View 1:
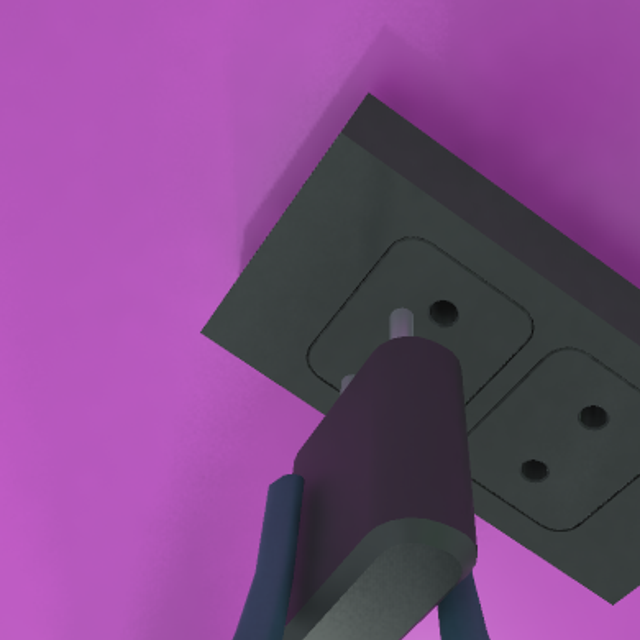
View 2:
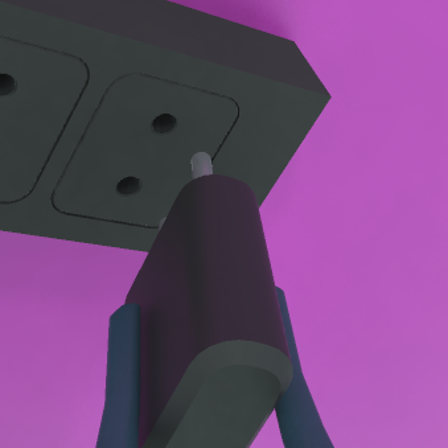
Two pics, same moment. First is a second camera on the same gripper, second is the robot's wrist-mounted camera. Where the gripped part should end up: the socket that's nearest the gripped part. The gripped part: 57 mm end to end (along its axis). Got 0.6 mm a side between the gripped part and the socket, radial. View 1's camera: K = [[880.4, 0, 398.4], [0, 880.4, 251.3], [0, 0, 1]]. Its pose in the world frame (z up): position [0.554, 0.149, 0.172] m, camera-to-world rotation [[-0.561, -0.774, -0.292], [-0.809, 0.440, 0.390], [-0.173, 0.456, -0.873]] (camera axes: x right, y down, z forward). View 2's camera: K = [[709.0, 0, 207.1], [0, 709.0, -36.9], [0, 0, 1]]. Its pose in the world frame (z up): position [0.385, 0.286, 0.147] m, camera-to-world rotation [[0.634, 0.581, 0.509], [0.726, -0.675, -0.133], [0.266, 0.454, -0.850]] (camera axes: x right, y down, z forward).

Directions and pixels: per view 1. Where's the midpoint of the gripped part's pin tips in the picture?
[376, 349]
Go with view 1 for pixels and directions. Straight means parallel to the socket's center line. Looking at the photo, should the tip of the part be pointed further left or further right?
It should be pointed further right.
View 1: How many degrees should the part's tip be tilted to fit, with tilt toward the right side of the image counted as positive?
11°
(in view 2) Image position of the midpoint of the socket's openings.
[146, 156]
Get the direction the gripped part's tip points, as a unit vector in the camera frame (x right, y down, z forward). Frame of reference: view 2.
[-0.08, -0.38, 0.92]
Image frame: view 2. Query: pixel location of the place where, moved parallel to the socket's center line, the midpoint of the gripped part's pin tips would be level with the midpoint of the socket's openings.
[174, 162]
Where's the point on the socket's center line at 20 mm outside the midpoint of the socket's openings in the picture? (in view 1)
[398, 404]
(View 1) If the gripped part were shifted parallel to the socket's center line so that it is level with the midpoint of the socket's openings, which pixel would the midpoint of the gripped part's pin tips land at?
[385, 323]
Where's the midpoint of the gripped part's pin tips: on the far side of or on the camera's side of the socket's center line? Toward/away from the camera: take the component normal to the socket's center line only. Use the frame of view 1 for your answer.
camera's side
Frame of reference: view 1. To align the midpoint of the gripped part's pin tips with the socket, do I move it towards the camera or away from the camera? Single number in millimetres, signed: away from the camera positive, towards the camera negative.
2.6
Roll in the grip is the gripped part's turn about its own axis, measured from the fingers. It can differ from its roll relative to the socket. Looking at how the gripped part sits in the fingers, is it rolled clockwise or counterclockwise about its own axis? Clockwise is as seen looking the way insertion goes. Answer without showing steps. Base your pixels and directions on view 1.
clockwise
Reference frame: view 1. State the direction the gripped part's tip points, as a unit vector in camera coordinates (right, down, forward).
[0.00, -0.56, 0.83]
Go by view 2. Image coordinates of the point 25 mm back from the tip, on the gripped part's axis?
[190, 279]
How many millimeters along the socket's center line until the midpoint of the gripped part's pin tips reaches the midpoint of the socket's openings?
9.4 mm
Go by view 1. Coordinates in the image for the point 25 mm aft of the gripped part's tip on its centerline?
[373, 446]
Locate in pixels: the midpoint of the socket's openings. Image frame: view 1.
[415, 344]
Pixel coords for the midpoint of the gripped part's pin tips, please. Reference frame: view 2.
[184, 191]
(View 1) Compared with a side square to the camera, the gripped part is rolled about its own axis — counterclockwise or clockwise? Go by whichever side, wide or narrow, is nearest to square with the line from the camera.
clockwise
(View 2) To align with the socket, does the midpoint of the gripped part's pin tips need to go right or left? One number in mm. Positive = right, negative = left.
-5.8
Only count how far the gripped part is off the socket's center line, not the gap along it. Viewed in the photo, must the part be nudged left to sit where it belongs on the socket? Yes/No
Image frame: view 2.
Yes
